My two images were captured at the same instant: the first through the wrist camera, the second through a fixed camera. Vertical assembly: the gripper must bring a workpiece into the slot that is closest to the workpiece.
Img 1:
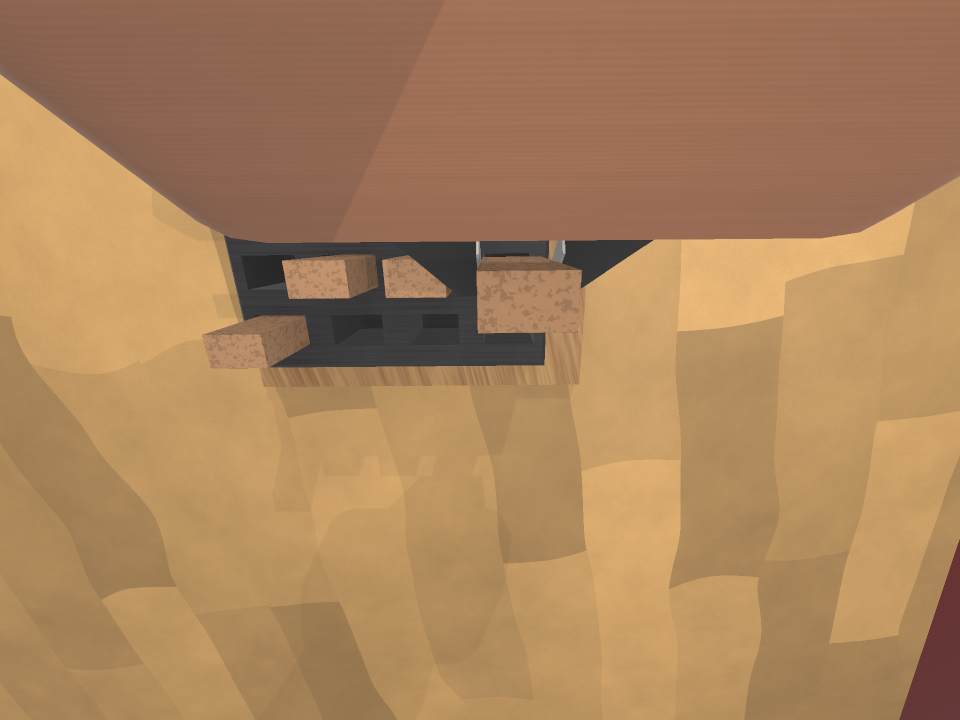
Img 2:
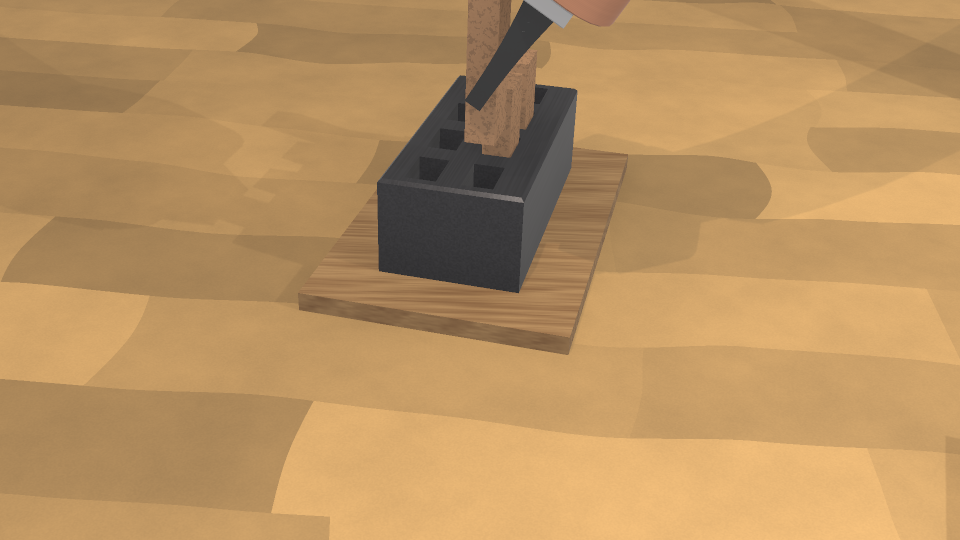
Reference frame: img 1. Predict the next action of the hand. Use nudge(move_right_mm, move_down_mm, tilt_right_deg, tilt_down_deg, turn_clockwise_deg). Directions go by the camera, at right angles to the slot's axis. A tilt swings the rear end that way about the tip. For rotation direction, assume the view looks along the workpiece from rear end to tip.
nudge(0.0, 0.1, 0, 0, 0)
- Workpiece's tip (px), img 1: (511, 274)
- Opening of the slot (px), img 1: (509, 270)
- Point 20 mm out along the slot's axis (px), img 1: (511, 275)
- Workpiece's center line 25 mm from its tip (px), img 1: (516, 282)
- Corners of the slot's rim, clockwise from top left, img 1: (482, 253), (536, 252), (535, 287), (483, 287)
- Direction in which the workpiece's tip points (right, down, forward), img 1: [-0.01, -0.32, 0.95]
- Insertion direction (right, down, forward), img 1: [0.00, -0.33, 0.95]
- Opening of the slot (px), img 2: (483, 176)
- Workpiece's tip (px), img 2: (485, 134)
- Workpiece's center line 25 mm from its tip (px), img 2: (487, 74)
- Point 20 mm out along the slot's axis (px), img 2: (484, 130)
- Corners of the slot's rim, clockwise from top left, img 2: (474, 163), (504, 167), (493, 189), (461, 185)
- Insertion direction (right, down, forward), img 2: [-0.03, 0.86, 0.51]
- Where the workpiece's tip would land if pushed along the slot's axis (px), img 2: (483, 176)
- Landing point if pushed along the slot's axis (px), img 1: (509, 270)
